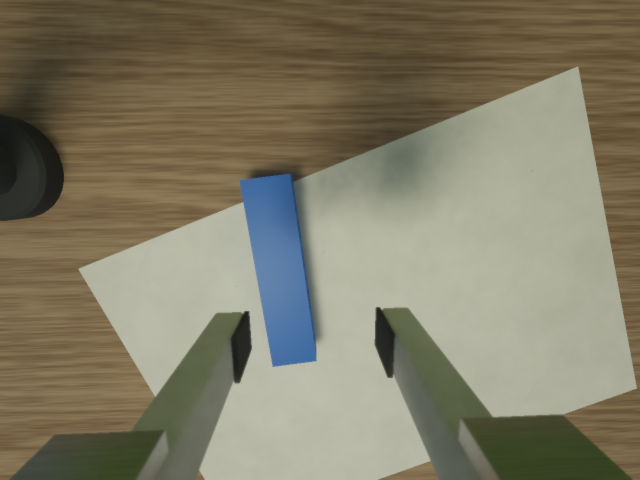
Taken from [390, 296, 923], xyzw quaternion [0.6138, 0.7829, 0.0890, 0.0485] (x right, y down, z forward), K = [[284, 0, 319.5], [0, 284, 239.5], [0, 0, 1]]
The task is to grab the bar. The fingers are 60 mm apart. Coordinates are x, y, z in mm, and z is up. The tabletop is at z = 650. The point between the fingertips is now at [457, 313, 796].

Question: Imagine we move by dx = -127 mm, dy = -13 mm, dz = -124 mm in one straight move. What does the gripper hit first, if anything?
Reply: Nothing
